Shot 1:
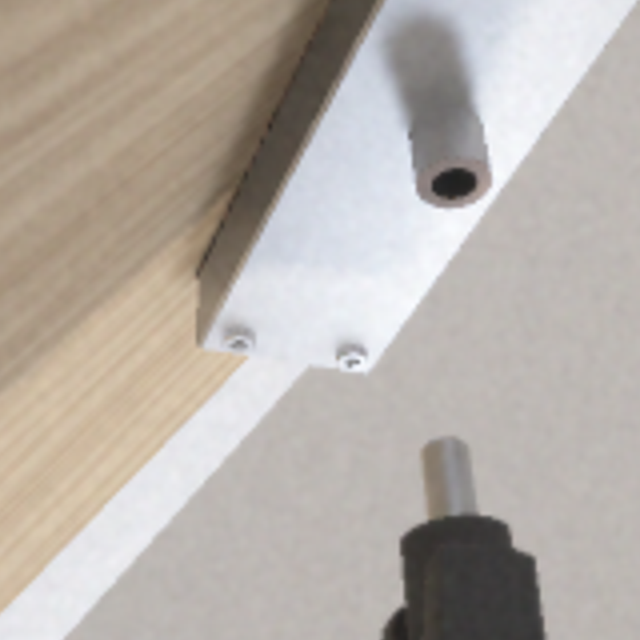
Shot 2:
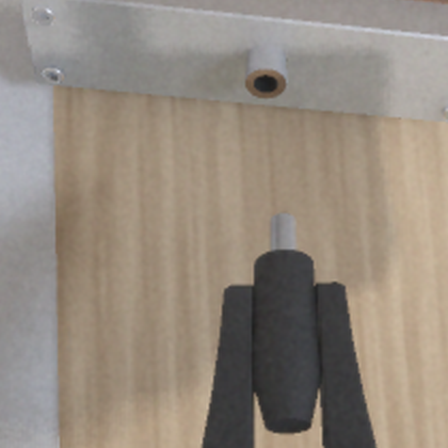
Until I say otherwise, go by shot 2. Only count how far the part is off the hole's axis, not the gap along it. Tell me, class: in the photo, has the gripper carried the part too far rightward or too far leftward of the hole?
It has carried it too far rightward.

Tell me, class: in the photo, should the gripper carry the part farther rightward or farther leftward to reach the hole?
It should carry it farther leftward.

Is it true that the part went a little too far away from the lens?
Yes

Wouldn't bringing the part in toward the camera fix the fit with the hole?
Yes

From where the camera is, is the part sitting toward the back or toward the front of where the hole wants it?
back
